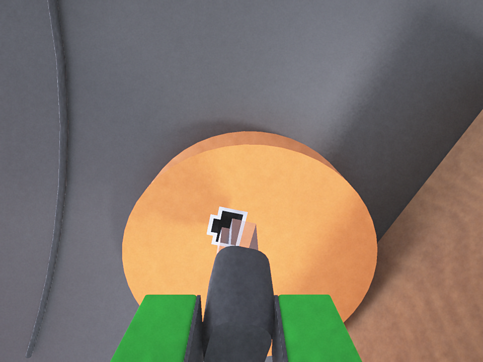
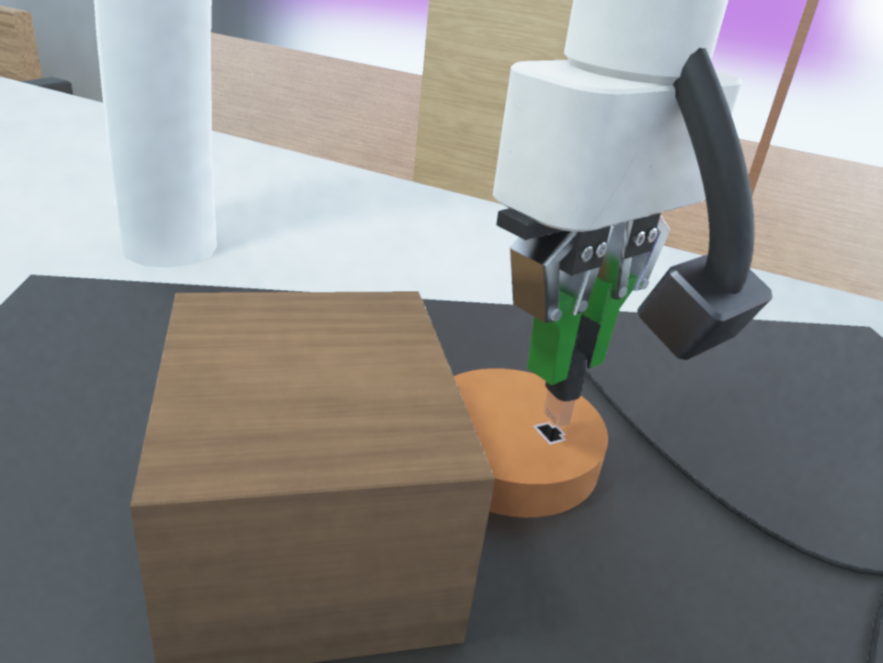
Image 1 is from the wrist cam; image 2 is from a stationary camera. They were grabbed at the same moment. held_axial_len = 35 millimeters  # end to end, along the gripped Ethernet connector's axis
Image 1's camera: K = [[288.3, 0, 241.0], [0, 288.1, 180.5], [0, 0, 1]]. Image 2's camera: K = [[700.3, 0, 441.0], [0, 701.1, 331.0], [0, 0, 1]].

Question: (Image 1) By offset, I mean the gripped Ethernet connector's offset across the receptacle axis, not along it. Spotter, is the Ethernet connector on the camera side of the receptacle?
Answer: Yes
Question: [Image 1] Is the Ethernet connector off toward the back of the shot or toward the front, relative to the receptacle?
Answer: Toward the front
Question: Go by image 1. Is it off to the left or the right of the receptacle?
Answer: right
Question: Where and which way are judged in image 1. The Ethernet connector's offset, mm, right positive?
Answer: 3 mm
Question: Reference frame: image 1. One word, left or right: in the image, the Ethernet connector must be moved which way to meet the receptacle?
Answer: left
